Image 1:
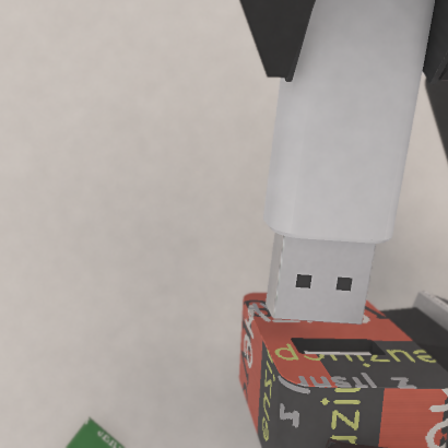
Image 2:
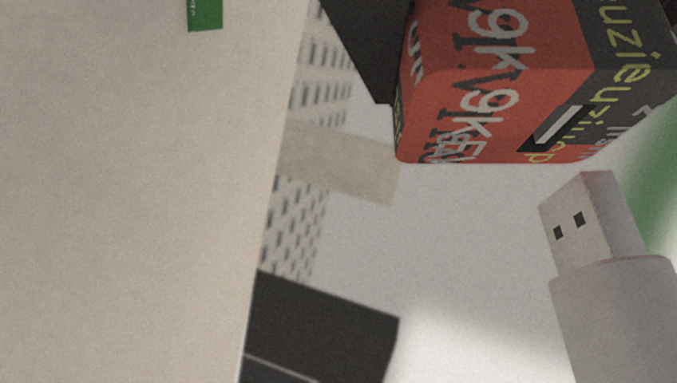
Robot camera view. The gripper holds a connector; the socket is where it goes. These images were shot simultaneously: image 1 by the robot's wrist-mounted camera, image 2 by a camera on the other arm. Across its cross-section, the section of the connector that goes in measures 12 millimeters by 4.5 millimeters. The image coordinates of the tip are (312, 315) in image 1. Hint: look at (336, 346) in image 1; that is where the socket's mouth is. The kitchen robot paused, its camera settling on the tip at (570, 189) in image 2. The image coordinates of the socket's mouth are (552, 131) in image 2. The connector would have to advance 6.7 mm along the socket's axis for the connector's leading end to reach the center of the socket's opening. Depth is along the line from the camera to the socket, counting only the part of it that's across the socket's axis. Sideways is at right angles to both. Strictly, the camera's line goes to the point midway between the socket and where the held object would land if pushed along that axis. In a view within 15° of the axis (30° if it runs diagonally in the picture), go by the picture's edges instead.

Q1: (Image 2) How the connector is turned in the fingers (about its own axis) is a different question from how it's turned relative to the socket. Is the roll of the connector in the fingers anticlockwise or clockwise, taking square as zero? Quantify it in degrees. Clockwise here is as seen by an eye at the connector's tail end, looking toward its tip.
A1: 0.1 degrees clockwise
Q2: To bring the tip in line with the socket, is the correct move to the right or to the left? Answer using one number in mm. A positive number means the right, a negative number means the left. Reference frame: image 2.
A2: -0.4
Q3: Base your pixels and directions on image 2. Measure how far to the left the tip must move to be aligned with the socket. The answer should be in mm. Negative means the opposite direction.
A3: 0.4
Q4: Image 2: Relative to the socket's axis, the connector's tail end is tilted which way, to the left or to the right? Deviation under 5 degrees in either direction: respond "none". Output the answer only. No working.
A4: none
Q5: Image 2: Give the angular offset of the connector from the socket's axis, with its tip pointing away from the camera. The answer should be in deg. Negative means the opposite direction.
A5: 0.9
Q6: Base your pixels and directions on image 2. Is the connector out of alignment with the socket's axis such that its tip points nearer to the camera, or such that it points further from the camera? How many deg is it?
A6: 0.9 degrees further
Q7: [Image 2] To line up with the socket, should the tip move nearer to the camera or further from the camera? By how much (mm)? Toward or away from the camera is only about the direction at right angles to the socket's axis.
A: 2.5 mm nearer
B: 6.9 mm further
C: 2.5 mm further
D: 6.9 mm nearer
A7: D
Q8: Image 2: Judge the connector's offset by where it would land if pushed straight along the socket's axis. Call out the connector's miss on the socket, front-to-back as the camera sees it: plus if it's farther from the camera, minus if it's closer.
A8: +6.9 mm
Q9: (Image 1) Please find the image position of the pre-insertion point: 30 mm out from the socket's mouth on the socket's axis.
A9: (353, 142)
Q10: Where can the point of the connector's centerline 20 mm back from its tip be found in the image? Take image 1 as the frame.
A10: (333, 171)
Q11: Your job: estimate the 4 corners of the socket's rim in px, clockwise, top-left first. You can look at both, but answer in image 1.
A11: (289, 337), (371, 339), (387, 355), (299, 353)
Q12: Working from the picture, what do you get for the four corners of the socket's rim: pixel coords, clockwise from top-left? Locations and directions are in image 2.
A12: (559, 104), (598, 104), (546, 152), (514, 152)
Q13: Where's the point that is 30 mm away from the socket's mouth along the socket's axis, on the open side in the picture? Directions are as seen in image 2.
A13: (613, 366)
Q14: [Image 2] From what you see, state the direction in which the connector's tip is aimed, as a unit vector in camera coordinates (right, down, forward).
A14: [-0.05, -0.90, 0.43]
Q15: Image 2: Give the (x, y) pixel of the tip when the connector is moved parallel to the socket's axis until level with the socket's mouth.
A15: (560, 149)
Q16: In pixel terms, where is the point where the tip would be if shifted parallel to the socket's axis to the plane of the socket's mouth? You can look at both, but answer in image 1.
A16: (308, 360)
